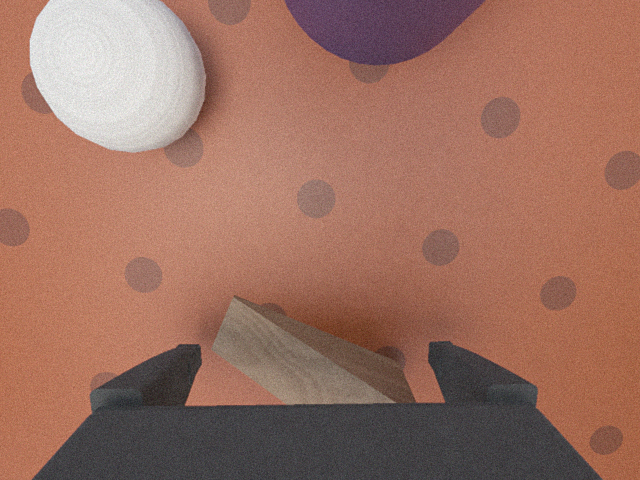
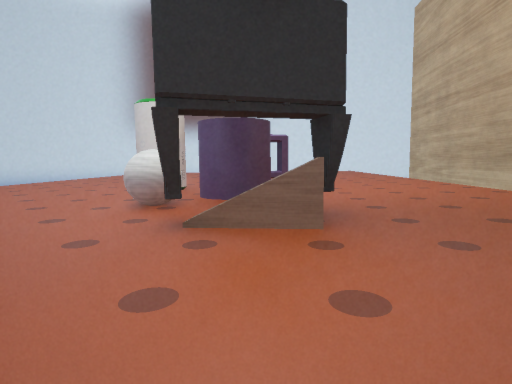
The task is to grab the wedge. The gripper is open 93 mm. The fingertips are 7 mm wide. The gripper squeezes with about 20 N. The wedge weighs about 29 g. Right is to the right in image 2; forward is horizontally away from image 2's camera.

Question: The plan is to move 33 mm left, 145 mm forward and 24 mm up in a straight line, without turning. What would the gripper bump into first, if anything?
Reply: The ball
